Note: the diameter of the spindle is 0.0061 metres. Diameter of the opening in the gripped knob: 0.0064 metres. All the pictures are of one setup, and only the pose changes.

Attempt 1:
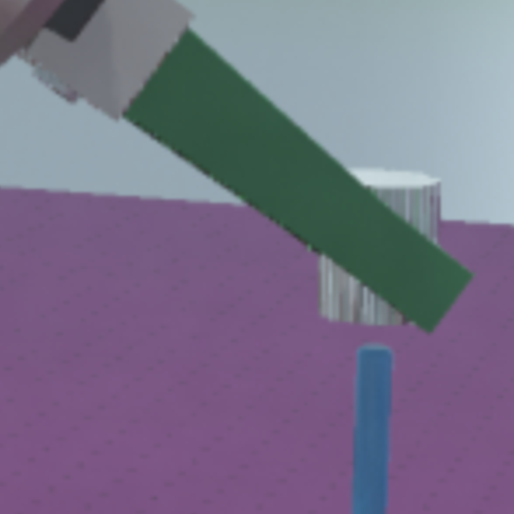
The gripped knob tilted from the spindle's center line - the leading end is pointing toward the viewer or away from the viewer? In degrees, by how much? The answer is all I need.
0°
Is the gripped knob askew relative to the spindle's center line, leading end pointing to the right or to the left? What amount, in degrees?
0°
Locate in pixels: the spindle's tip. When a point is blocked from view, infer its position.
(375, 347)
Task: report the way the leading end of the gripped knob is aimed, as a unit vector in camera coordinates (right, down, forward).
[-0.06, 0.96, 0.27]

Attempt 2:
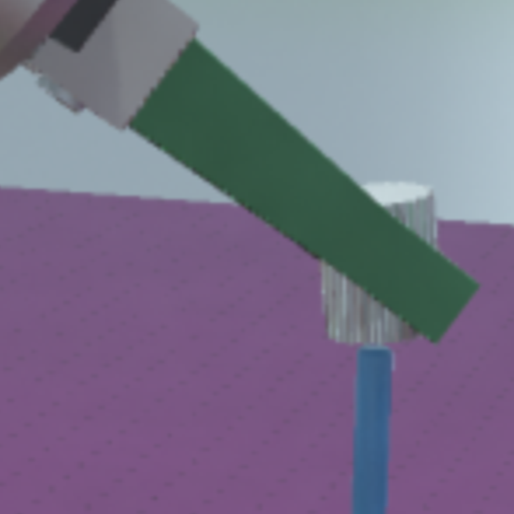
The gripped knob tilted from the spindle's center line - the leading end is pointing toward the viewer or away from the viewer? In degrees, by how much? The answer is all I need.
3° away
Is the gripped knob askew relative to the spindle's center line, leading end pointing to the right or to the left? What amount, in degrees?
7° right
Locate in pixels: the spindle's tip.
(375, 347)
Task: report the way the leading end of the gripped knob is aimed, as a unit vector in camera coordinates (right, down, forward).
[0.06, 0.94, 0.32]

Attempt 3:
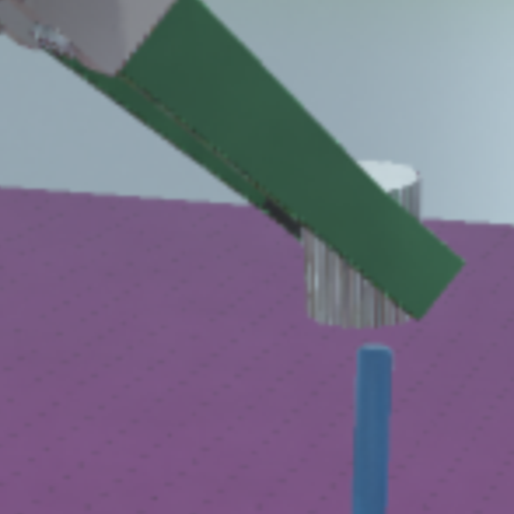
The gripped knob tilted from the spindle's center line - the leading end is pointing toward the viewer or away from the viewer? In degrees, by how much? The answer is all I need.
8° away
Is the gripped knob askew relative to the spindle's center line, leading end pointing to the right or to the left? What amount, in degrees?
4° right
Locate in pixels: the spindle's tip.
(375, 347)
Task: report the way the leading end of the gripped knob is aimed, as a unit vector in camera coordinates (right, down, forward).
[0.00, 0.91, 0.41]

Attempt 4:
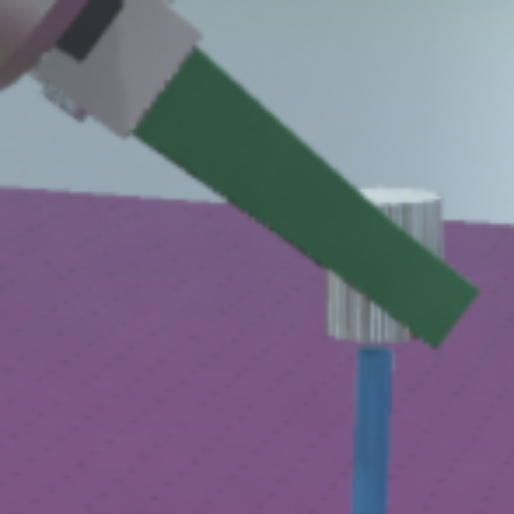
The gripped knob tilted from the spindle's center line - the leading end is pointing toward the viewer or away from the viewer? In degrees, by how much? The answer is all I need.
1° toward
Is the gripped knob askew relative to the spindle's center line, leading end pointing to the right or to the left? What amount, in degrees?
3° right
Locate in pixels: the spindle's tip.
(375, 347)
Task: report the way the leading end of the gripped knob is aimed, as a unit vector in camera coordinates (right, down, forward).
[-0.01, 0.96, 0.26]
